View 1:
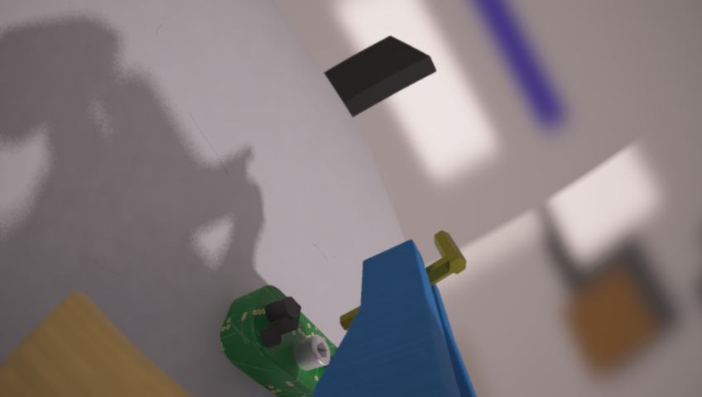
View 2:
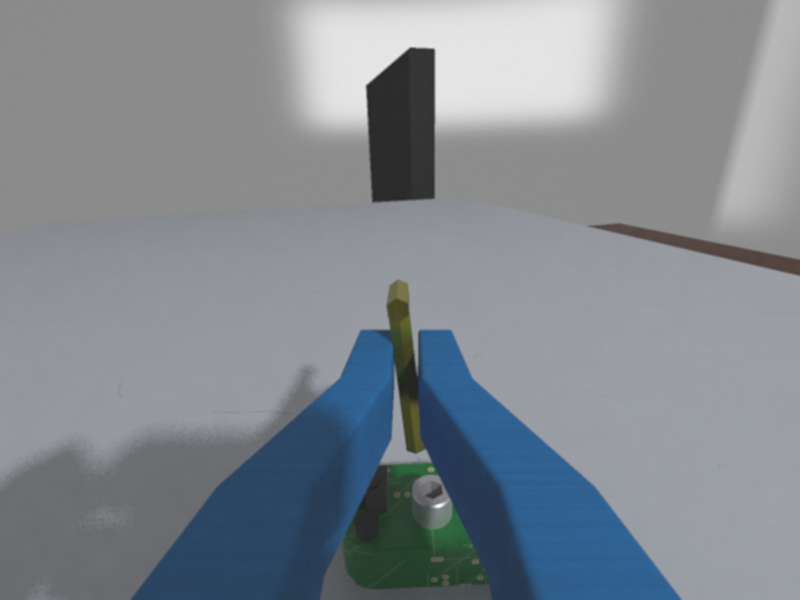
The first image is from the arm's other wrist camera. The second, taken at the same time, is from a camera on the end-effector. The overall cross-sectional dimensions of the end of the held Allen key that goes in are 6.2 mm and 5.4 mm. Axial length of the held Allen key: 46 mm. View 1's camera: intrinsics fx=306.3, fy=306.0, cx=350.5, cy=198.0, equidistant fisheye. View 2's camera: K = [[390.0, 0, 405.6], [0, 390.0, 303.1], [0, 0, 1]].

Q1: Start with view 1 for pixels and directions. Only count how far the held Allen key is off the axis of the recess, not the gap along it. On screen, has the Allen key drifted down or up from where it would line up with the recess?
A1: Up
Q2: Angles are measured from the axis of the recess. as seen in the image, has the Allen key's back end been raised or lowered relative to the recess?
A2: it's been raised.
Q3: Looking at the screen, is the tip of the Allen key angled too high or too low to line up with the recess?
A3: Too low
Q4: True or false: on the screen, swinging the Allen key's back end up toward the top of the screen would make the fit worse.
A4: True
